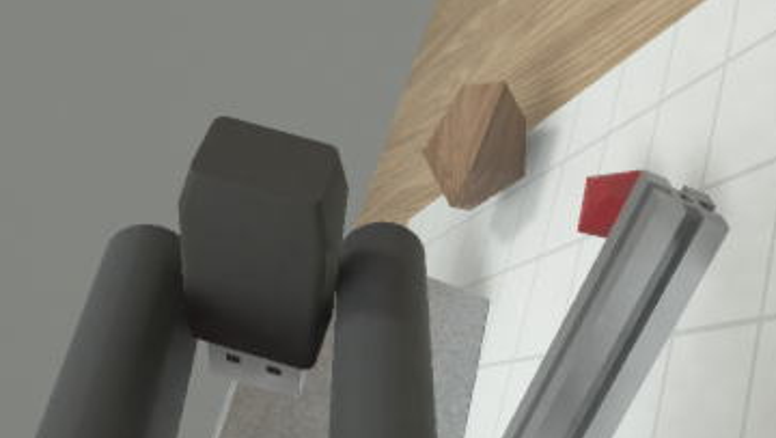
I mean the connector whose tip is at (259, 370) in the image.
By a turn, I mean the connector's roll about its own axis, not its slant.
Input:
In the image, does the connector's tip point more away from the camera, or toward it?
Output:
away
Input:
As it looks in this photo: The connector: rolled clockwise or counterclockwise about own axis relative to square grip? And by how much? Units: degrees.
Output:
clockwise, 15°
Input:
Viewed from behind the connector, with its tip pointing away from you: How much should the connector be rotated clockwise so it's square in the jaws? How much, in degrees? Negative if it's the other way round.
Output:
-15
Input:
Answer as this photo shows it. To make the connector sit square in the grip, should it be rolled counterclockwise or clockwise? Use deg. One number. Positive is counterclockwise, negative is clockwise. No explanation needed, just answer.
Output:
15
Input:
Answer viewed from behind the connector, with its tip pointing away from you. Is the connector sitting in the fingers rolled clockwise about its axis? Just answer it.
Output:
yes
